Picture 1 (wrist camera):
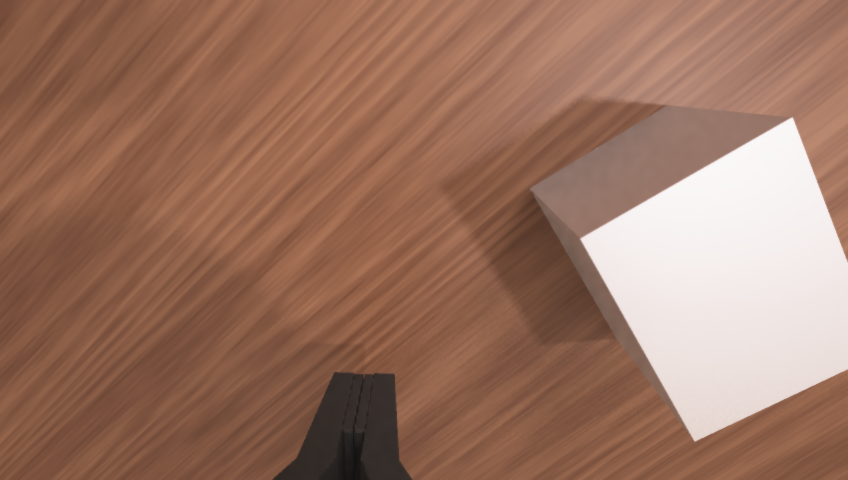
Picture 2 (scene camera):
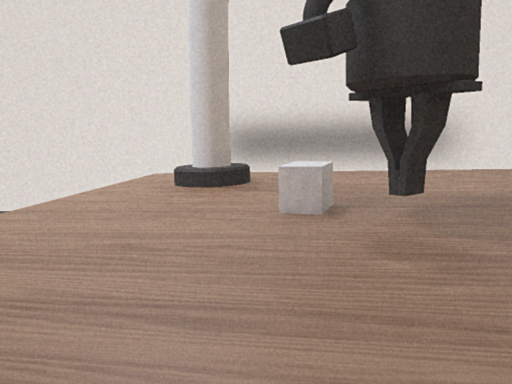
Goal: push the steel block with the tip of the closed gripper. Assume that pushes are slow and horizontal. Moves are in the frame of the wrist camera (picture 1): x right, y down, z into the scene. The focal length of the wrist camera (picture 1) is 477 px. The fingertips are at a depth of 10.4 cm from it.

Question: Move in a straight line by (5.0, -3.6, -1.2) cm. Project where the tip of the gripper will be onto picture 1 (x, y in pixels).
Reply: (617, 254)

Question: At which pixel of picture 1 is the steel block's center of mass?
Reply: (680, 258)

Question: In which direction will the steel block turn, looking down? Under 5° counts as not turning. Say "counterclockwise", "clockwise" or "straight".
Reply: clockwise

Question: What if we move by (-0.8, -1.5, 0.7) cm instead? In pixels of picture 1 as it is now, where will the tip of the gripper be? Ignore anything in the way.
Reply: (332, 342)

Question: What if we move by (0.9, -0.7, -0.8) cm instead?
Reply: (406, 394)

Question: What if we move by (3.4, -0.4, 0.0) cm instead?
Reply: (520, 399)

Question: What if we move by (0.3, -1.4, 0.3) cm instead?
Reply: (377, 349)
